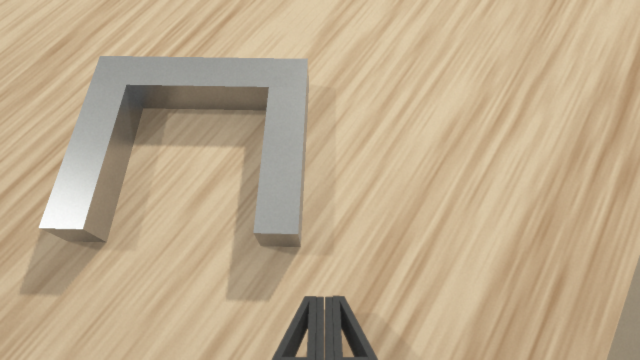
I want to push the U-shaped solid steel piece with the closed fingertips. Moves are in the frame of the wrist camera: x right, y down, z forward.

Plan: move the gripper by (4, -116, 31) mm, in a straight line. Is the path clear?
Yes

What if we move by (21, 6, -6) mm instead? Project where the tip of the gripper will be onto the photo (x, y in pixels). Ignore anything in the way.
(390, 333)

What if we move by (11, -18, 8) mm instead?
(355, 250)

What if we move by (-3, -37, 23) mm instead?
(315, 194)
